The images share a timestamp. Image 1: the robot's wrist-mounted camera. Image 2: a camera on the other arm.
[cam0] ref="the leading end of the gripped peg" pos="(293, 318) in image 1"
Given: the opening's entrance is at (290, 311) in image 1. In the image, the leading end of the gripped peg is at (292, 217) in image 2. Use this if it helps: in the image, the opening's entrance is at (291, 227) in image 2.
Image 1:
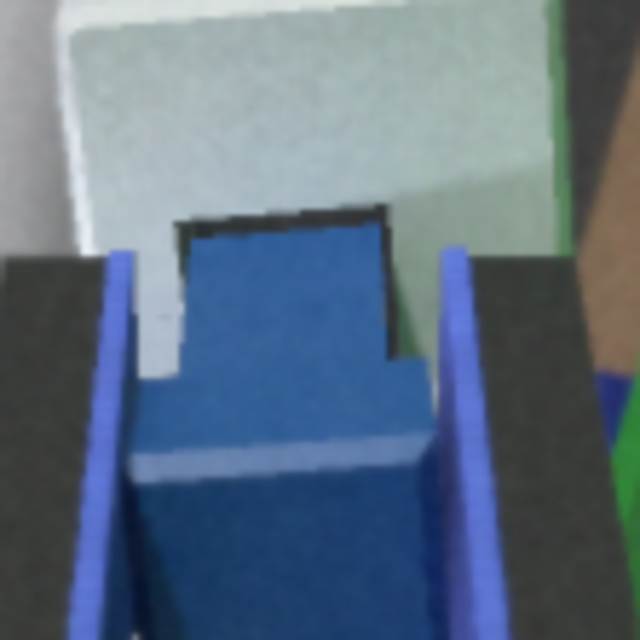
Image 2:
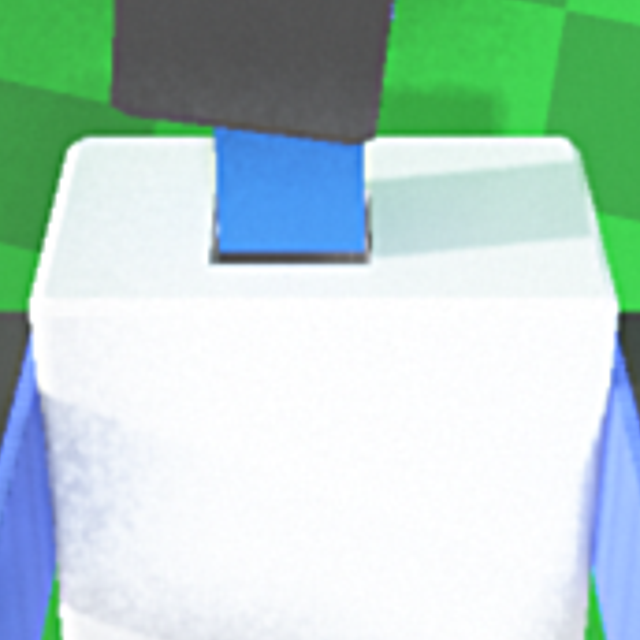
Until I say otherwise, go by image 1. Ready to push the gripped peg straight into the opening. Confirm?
Yes. It's lined up and straight, so slide it straight in.
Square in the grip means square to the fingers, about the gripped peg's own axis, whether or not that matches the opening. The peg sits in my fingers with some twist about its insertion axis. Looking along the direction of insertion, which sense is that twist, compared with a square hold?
Counterclockwise
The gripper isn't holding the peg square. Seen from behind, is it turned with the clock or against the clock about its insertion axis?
It's turned against the clock.
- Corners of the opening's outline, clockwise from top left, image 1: (173, 220), (388, 204), (403, 399), (195, 415)
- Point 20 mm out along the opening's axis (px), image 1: (287, 466)
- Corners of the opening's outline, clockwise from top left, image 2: (215, 190), (369, 190), (372, 266), (207, 266)
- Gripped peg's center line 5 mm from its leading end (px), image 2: (291, 160)
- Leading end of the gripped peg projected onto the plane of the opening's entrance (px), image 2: (292, 226)
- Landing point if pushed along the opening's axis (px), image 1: (293, 313)
